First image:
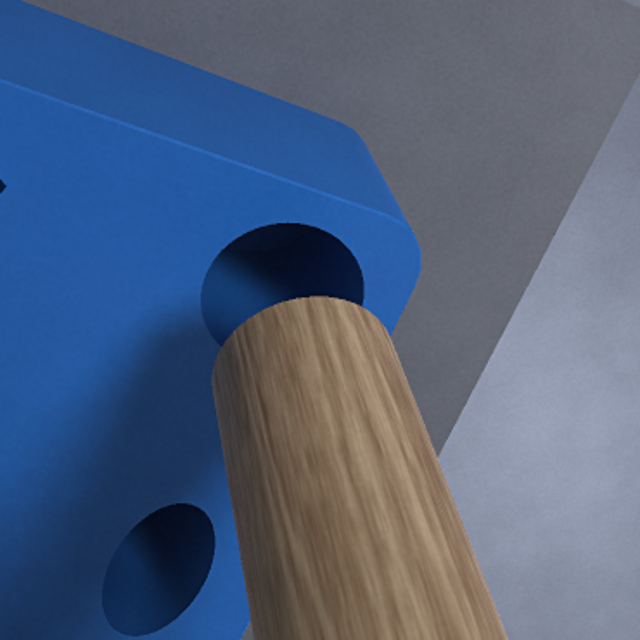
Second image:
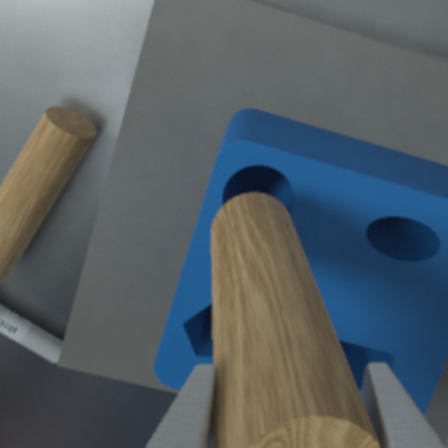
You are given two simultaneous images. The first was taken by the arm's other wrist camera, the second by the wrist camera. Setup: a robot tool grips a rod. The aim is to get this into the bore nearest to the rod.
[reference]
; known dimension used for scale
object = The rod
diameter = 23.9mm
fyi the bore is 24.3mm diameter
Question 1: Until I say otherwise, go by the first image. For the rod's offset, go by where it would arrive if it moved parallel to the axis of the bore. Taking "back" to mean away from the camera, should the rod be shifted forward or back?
back

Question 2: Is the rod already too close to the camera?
Yes

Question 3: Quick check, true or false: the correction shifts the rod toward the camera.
False

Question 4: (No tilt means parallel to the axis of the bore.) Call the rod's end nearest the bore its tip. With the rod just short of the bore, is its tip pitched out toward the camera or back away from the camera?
Out toward the camera
